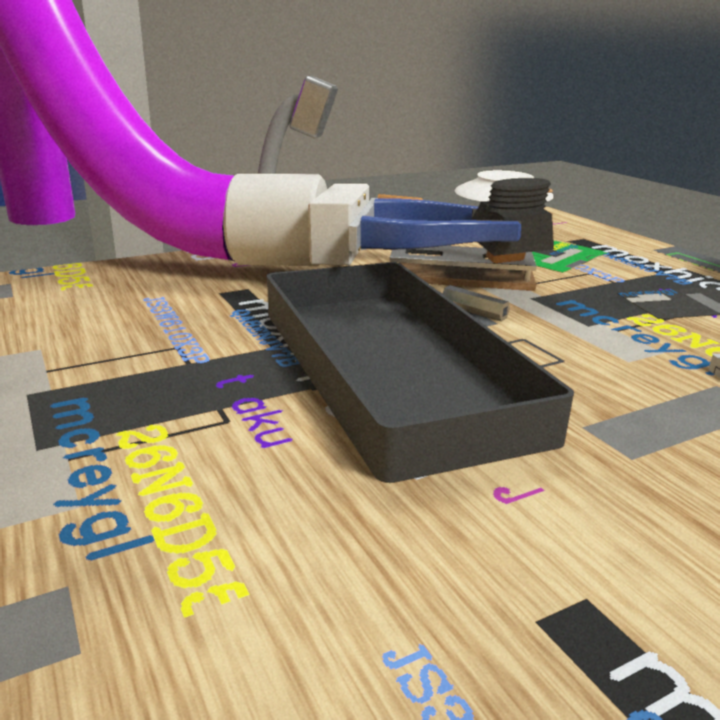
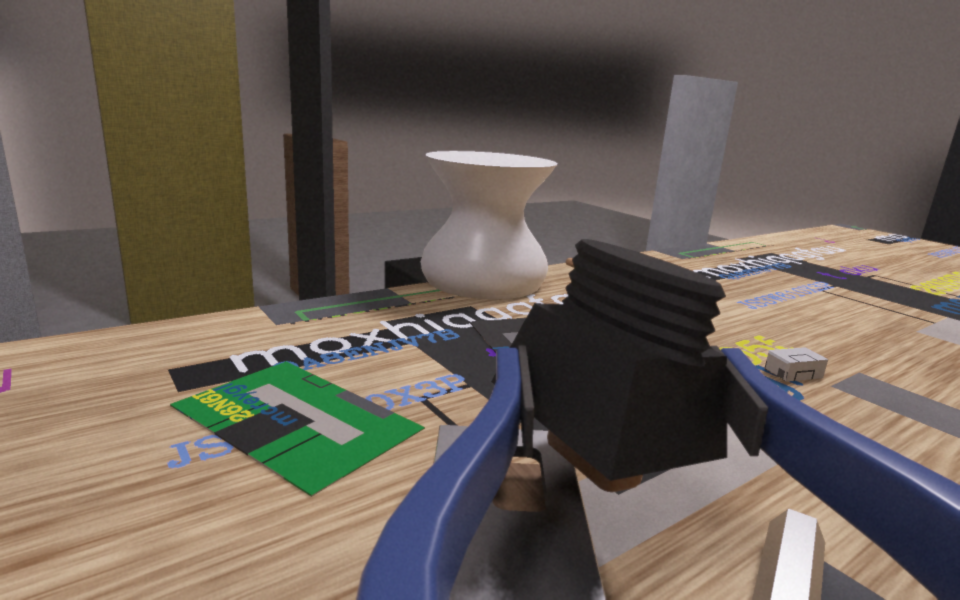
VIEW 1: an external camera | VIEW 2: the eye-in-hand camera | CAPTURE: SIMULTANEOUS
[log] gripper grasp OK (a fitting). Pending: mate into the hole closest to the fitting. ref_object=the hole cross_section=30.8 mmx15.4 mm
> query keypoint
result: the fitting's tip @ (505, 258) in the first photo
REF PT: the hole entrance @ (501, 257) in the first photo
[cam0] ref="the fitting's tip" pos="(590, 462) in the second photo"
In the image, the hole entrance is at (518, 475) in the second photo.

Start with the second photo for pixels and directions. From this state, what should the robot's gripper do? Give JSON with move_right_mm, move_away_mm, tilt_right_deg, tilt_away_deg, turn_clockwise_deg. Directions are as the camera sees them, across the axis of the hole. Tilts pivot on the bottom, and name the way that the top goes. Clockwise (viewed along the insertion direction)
{"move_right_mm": -20.1, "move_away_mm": -4.2, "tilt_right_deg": -6, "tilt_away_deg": -5, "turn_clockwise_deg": 31}
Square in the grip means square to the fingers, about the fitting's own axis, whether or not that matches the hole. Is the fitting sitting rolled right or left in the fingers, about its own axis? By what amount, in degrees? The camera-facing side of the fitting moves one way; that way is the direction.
right, 31°
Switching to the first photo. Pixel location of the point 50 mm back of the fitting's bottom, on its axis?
(518, 196)
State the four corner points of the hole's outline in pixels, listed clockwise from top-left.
(482, 253), (520, 255), (522, 261), (482, 258)
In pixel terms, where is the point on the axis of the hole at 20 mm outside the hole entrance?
(504, 232)
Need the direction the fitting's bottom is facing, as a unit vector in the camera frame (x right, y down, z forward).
[-0.07, 0.84, 0.54]
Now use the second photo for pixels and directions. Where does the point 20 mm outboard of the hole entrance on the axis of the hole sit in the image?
(524, 415)
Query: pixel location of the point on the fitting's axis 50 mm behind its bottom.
(633, 298)
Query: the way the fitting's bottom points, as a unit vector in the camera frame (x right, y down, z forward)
[-0.19, 0.95, 0.25]
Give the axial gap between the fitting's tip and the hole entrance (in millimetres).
6 mm
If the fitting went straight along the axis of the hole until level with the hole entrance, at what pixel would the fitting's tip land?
(588, 478)
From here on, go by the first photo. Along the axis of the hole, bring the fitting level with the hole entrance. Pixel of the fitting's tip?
(504, 265)
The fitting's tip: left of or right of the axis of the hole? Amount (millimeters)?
right, 2 mm
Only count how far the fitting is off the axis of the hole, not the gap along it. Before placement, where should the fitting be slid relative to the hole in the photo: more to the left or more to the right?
It should be slid more to the left.
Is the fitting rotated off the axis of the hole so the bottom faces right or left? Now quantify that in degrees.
left, 5°
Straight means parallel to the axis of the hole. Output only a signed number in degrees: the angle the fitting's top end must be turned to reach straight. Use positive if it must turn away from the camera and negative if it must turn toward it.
7
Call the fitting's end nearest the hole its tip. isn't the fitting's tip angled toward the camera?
no
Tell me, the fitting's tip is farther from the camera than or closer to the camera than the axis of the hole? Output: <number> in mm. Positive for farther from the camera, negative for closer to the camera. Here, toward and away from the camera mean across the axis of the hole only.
-20
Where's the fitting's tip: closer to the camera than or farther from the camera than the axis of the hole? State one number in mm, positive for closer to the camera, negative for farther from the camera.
20
